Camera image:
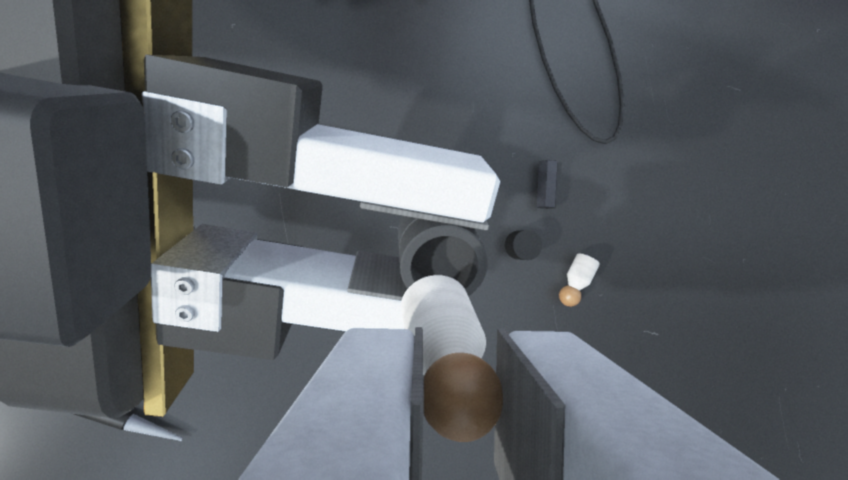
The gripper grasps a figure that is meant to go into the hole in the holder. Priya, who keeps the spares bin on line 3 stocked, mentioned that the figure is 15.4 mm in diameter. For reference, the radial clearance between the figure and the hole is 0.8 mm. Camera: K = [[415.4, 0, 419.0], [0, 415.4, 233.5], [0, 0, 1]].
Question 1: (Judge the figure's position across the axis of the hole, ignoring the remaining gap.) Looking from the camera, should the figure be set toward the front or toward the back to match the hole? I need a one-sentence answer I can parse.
It should be set toward the front.

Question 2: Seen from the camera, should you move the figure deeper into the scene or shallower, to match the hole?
Shallower

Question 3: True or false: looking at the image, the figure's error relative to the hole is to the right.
False

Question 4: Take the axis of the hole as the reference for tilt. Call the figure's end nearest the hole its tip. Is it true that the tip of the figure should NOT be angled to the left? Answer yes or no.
yes

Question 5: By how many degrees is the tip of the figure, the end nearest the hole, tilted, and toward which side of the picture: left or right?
2.7° to the left

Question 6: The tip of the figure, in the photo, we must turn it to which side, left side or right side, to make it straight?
right
